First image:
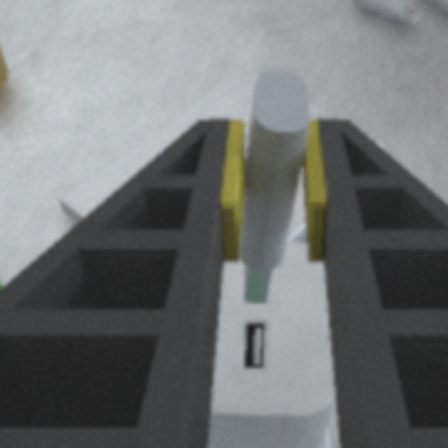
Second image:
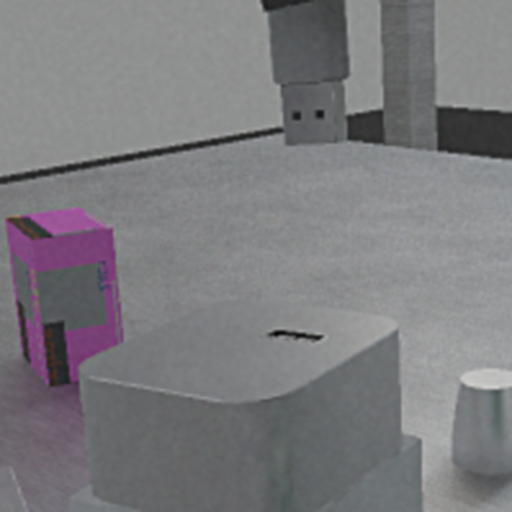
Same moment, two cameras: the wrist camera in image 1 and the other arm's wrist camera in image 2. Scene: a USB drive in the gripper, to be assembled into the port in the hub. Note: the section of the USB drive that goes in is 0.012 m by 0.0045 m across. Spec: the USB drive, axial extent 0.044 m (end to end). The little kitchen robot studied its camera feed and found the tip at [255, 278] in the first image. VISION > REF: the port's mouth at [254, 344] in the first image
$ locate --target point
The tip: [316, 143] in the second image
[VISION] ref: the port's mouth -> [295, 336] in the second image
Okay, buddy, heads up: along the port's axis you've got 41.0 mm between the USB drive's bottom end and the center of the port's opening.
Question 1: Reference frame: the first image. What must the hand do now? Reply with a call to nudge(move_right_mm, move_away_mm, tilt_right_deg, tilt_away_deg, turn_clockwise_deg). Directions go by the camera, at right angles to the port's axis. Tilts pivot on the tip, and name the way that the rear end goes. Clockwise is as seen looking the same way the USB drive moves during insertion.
nudge(0.5, 7.8, -4, -4, 1)
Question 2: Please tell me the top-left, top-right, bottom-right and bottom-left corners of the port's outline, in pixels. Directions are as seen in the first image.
[245, 322], [264, 322], [263, 368], [243, 367]
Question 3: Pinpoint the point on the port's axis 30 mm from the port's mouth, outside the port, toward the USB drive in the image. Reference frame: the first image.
[257, 276]
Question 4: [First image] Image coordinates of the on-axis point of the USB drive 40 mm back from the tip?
[278, 118]
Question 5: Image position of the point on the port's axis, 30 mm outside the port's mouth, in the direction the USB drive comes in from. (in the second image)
[287, 195]
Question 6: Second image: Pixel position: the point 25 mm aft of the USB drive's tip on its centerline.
[306, 13]
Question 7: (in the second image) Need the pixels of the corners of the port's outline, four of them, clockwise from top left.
[264, 335], [276, 329], [326, 336], [314, 343]
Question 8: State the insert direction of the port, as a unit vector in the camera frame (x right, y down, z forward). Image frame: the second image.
[0.06, 0.95, 0.30]
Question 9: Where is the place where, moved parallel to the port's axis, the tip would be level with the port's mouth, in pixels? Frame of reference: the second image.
[325, 341]
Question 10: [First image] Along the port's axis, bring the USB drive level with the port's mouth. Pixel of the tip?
[251, 374]
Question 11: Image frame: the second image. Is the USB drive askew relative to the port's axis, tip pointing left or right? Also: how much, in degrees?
right, 2°
